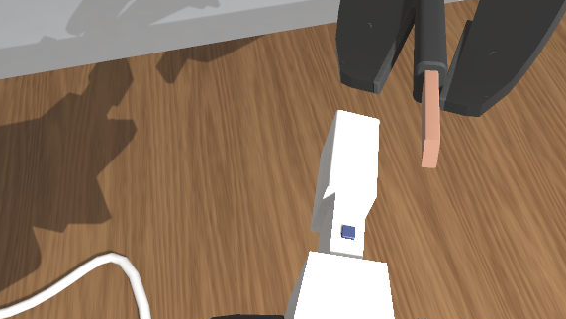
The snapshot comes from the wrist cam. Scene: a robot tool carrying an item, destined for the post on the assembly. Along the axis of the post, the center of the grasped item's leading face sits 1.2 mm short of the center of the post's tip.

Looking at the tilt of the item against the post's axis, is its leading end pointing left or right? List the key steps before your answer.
Leading end at (349, 137)
30 mm back along its center line: (337, 271)
If it were straight, that would be at (330, 271)
The difference has a component of 6.4 px right
At about 6.15 px/mm, that's 6.4 / 6.15 = 1.0 mm
Its rear end leans asin(1.0 / 30) = 2° that way, so its leading end points left
So: Left
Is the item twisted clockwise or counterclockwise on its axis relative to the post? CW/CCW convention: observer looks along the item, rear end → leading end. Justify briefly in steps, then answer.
Across its leading end, its midline runs from (328, 132) to (369, 141)
Matched to the post, that would run from (327, 136) to (370, 138)
So it's rolled about 16° clockwise
So: Clockwise
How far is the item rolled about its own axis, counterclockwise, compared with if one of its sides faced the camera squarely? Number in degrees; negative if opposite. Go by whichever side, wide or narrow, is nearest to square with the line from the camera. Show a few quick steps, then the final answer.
Across its leading end, its midline runs from (328, 132) to (369, 141)
Square to the camera, that would run from (327, 135) to (370, 139)
So it's rolled about 12° clockwise
So: -12
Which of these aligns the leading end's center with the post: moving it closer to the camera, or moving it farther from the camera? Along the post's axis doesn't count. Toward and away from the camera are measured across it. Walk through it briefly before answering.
Leading end at (349, 137), post at (430, 154)
Gap along the axis ≈ 1.2 mm
Pushed straight on, it lands at (349, 133)
Its miss has a component of 16.2 px closer to the camera
Scale that way ≈ 3.18 px/mm
Offset = 16.2 / 3.18 = 5.1 mm
So: Farther
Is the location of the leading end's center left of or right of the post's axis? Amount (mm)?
Left, 17.3 mm
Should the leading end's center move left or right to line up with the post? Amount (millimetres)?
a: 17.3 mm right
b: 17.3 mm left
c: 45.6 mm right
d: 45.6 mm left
a
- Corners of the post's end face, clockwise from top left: (424, 139), (440, 140), (436, 168), (421, 167)
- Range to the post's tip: 11.2 cm
